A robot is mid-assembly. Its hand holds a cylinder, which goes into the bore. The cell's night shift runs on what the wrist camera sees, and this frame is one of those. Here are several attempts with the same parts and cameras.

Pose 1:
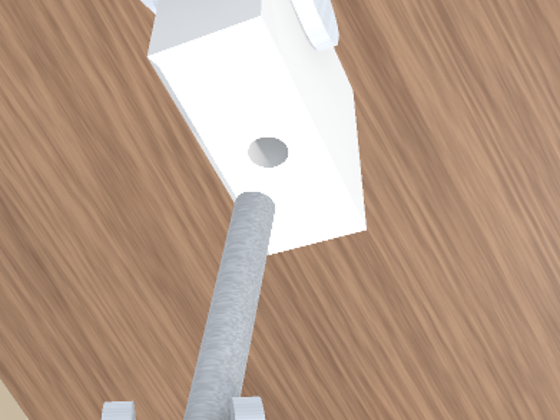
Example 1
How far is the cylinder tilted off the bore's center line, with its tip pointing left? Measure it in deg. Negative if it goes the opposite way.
-7

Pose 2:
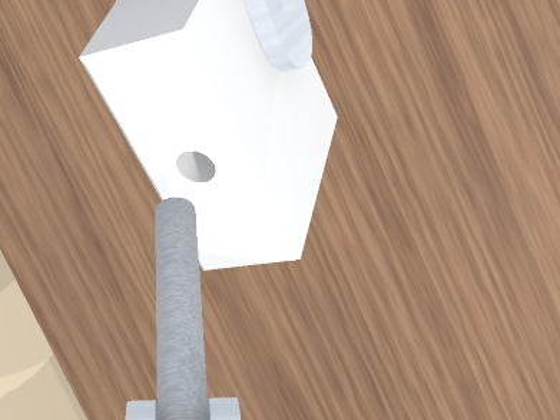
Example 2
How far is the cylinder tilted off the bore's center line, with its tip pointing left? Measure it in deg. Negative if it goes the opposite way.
+17

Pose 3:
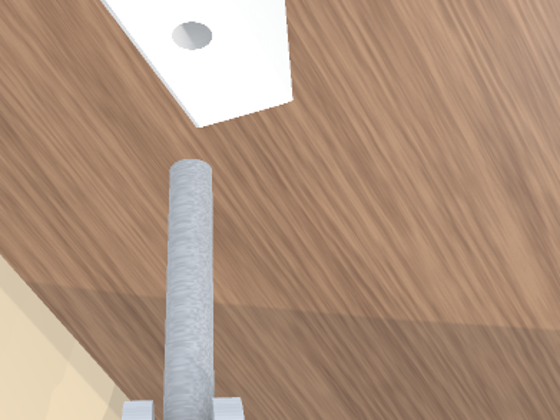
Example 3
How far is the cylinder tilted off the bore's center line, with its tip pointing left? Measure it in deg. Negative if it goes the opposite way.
0

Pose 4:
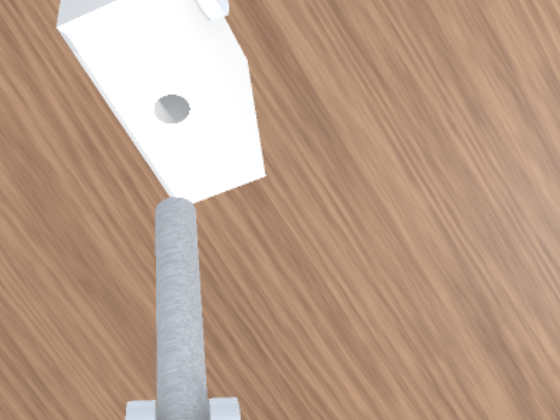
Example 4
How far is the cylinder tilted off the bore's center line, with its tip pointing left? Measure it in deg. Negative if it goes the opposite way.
0

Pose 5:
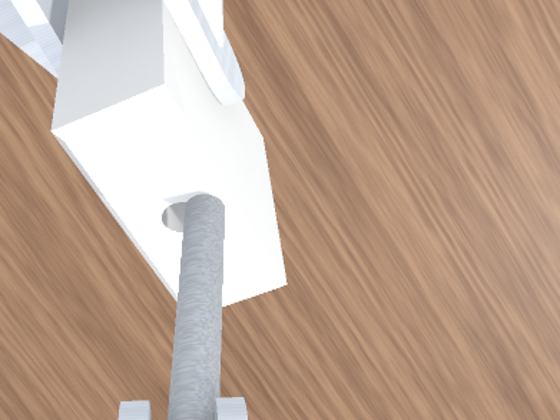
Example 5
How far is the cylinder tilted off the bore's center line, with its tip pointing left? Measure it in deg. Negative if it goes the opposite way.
-5

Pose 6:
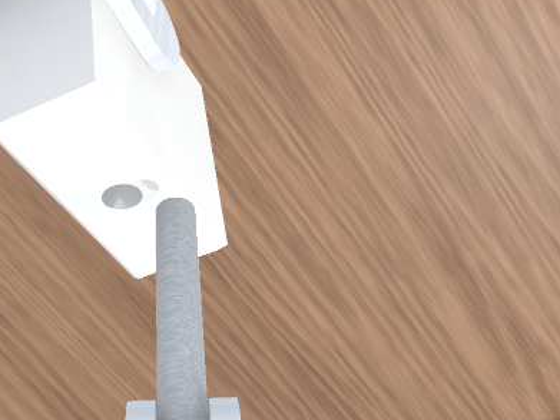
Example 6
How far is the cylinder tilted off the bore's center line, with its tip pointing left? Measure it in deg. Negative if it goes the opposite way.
-4

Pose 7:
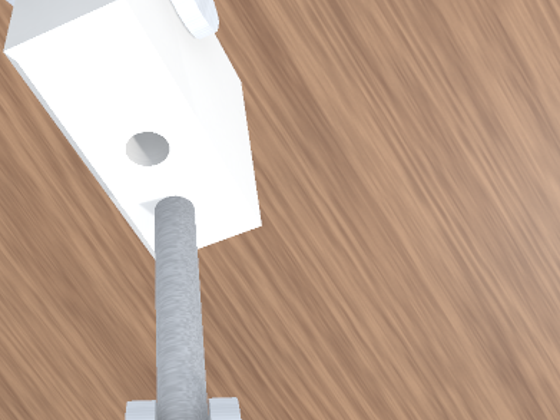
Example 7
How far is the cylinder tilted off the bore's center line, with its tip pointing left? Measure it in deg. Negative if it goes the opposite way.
0

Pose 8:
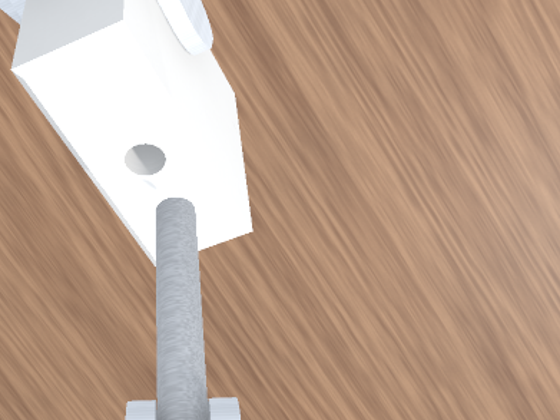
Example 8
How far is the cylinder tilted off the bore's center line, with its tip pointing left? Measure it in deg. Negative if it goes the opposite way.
0
